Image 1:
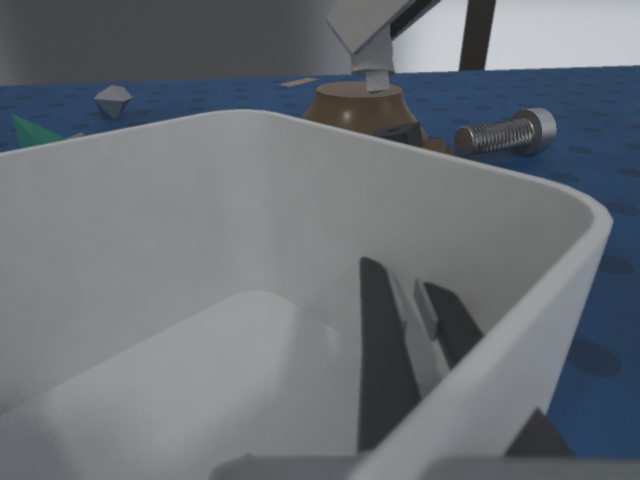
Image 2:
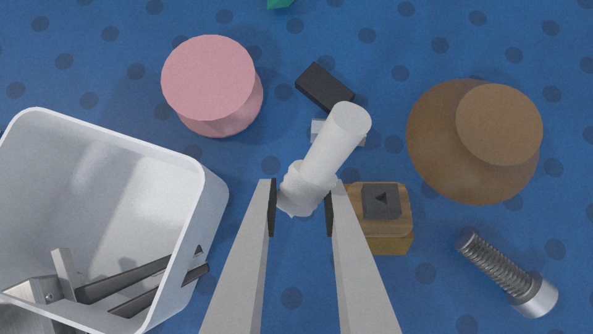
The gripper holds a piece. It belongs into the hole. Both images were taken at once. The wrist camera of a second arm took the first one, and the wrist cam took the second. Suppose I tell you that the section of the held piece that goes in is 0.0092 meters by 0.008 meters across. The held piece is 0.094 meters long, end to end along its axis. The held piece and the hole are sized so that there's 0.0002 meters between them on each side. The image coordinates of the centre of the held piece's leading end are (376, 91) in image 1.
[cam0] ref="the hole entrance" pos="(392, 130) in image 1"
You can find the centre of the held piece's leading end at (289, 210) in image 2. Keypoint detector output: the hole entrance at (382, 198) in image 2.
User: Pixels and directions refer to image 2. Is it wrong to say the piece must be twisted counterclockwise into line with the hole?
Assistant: No
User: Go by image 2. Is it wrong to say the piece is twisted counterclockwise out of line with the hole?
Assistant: Yes
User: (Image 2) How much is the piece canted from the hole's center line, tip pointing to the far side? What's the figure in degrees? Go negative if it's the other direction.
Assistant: -6
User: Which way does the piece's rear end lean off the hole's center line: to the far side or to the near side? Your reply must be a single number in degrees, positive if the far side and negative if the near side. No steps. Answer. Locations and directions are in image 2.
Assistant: 6
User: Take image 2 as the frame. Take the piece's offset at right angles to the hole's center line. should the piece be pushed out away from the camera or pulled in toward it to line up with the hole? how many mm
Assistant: pushed out away from the camera, 39 mm
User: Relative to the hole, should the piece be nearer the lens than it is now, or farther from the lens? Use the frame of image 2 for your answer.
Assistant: Farther
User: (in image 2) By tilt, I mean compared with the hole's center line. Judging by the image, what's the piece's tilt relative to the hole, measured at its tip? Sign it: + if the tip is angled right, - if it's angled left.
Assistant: -14°
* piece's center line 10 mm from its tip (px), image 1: (373, 64)
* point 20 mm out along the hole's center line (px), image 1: (386, 92)
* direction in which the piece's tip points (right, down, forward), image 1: [0.13, 0.98, 0.14]
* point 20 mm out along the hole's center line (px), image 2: (389, 186)
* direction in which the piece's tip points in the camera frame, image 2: [-0.26, 0.47, 0.84]
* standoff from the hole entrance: 0.028 m
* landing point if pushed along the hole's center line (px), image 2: (290, 224)
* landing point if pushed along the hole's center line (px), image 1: (389, 161)
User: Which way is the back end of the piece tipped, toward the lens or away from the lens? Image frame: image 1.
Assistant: Away from the lens
